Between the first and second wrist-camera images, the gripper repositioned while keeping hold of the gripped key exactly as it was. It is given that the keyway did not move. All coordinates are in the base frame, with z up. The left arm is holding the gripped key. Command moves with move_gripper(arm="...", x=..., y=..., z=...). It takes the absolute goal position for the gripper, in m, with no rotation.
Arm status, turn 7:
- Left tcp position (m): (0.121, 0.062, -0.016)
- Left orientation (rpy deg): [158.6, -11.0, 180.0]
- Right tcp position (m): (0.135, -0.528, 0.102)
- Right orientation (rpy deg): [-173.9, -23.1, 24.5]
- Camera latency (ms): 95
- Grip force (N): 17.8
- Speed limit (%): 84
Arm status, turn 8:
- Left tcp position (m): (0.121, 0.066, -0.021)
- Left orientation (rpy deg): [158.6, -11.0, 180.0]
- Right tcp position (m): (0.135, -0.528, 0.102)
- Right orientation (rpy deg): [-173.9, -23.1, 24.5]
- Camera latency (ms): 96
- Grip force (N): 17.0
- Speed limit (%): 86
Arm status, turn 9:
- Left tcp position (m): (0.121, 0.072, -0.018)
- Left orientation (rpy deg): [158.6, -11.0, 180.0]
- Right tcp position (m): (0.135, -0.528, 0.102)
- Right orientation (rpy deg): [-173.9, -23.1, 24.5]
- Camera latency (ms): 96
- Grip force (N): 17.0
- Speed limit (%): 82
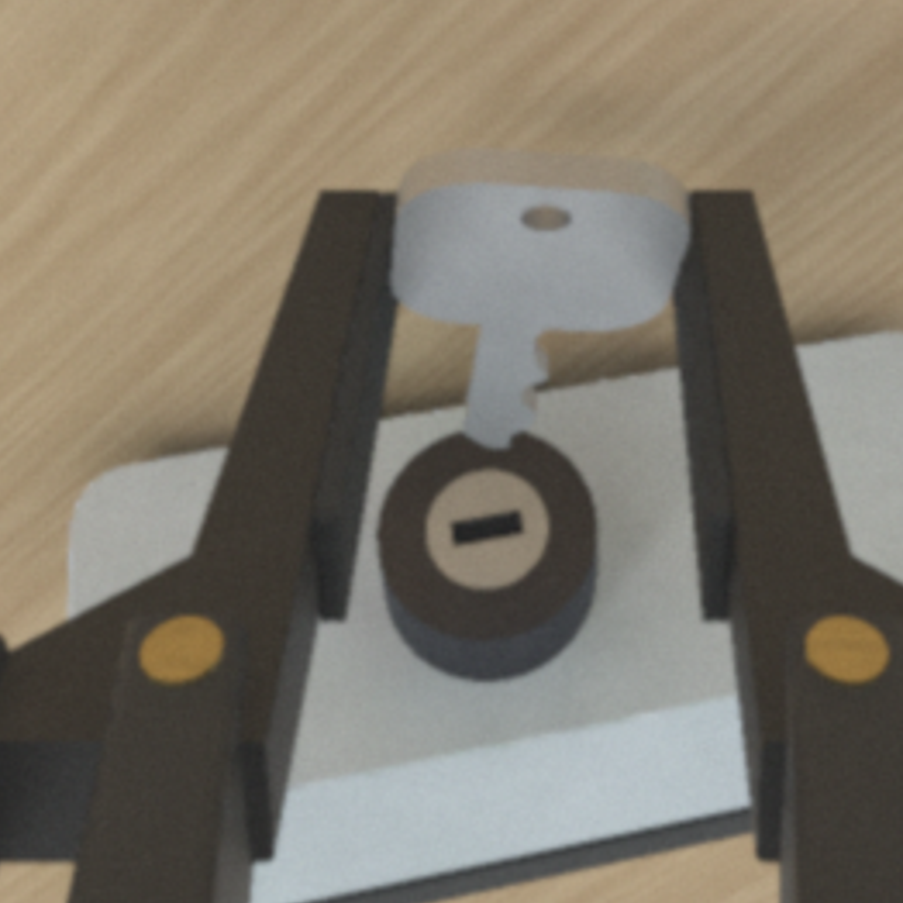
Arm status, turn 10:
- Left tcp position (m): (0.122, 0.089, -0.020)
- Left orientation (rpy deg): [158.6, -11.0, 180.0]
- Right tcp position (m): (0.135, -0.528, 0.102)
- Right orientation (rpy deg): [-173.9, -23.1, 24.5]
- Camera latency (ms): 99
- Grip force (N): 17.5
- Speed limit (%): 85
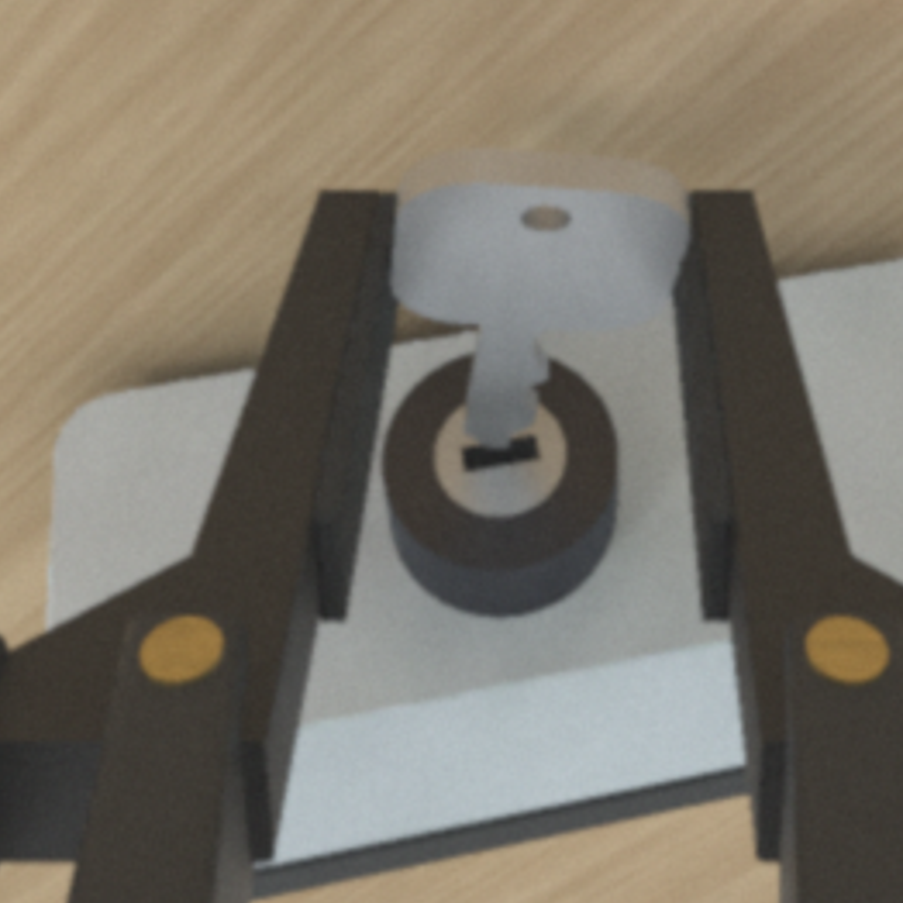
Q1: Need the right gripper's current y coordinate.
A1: -0.528
